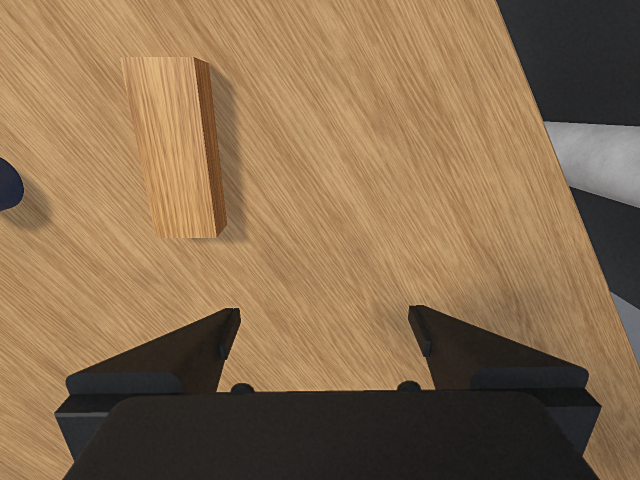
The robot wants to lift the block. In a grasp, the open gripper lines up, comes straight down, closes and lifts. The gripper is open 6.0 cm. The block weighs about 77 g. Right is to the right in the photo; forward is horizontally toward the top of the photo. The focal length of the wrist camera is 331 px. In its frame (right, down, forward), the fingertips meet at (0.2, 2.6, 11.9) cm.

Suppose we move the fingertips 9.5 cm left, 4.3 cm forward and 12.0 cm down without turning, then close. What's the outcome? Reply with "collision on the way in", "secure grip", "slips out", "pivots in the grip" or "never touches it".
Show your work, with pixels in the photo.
Open fingertips: (130, 151) and (222, 149)
Their height above the table: 2.0 cm
Way in: clear.
The fingers overlap it by 0.8 cm from their tips.
Width at the pads: 4.1 cm
Once gripped, the pads press on it head-on.
Weight: about 77 g
Center of mass: (181, 153), 0.3 cm horizontally from the middle of where it's gripped
The pads can hold that.
Answer: secure grip
